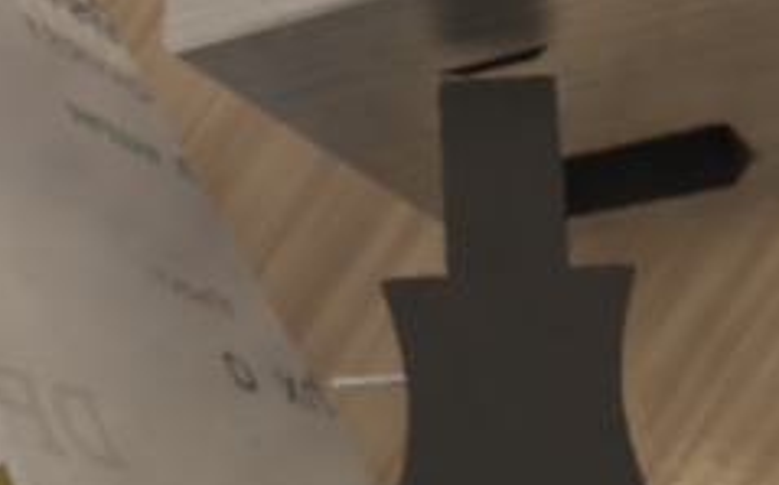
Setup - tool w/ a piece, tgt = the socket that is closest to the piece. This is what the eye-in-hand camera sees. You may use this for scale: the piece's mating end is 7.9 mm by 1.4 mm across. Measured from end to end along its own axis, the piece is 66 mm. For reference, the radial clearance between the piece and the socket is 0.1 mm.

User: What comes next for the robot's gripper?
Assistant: Turn the piece 23 deg counterclockwise, as seen from its tail end. Then guide it straight in.

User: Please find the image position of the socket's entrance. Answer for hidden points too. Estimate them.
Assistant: [496, 63]

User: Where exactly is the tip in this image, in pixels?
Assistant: [497, 81]

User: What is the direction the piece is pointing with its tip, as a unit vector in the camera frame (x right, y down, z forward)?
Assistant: [-0.07, -0.92, 0.38]

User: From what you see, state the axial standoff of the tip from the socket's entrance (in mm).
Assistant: 1.4 mm

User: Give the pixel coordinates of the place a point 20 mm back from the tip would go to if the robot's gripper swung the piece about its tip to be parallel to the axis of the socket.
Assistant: [514, 369]

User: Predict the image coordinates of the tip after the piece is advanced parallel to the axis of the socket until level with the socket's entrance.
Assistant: [495, 63]
